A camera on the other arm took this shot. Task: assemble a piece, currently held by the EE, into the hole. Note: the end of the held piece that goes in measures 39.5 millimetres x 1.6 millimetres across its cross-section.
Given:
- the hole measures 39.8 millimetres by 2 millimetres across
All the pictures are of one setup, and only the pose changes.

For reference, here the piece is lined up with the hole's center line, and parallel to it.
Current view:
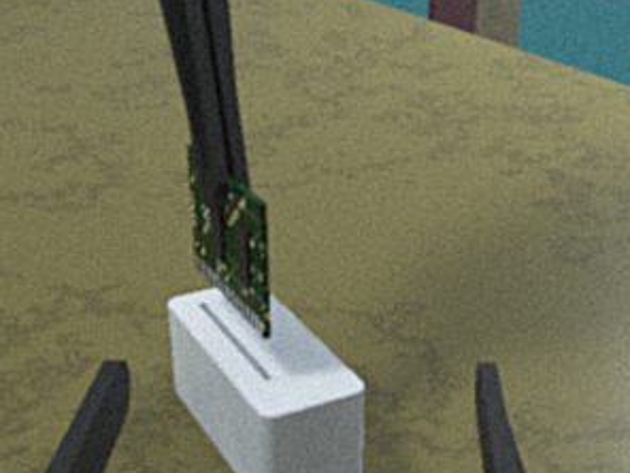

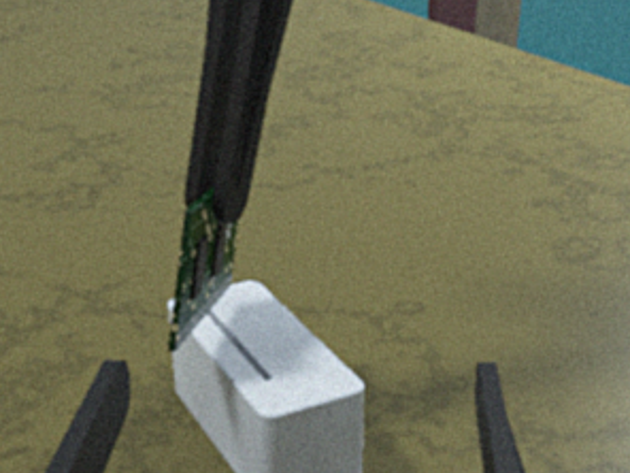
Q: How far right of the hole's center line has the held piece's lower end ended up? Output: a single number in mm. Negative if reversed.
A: -6.8
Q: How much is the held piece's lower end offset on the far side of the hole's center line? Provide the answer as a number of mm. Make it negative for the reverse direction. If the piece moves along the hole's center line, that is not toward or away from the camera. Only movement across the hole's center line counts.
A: -2.5
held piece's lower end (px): [201, 317]
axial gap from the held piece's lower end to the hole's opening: 7.7 mm
